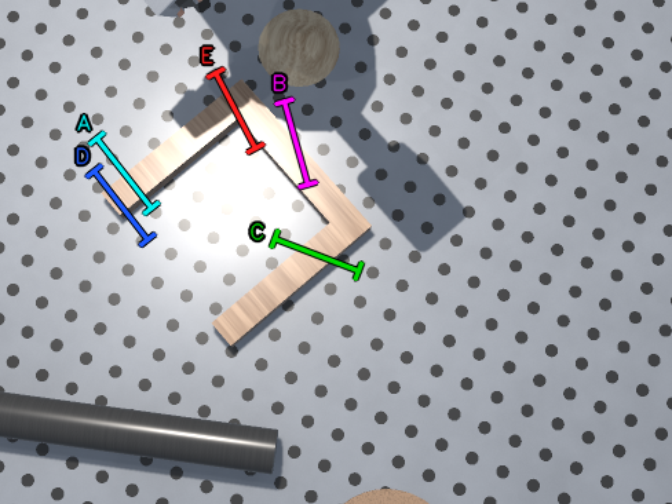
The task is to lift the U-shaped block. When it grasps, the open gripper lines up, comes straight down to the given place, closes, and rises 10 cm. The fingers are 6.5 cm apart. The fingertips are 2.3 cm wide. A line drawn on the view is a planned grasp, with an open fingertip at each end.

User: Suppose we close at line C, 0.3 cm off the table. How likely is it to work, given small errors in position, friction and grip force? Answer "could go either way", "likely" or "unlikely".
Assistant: likely
